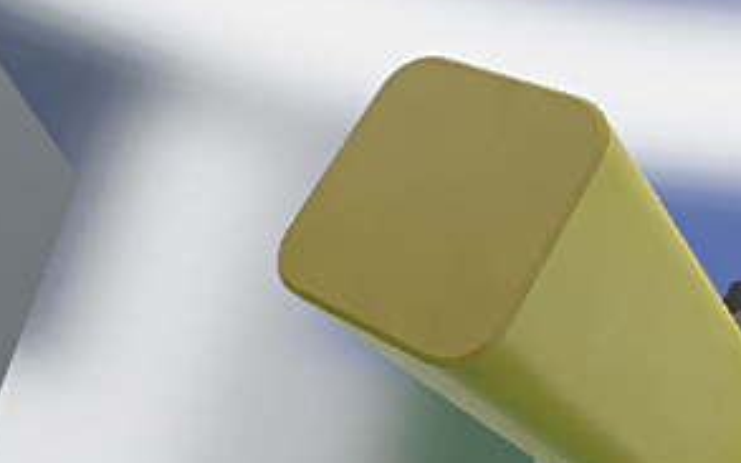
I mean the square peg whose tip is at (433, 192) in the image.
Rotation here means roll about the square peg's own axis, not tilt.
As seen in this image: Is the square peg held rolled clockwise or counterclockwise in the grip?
Clockwise
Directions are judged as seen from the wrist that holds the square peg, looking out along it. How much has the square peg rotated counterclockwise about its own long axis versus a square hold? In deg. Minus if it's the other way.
+14
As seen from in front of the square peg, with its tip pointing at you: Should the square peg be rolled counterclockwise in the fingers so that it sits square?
Yes
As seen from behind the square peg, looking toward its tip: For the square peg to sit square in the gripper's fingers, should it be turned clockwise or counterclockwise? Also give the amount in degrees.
14° clockwise
